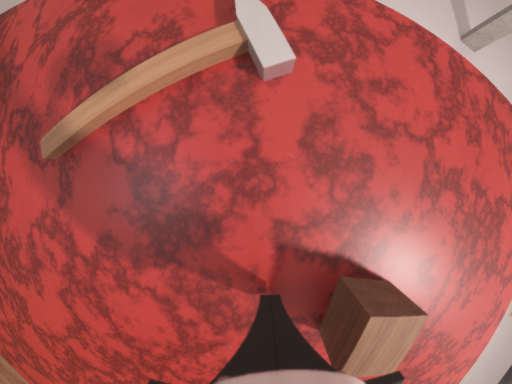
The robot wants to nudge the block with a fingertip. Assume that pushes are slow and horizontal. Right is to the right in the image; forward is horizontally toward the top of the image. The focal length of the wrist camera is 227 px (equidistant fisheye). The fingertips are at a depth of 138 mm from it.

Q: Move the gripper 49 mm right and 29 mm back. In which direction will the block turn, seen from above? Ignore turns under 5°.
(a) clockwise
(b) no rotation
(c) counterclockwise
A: c

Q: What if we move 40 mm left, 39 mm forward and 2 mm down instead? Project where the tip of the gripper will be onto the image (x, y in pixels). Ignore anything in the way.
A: (206, 243)
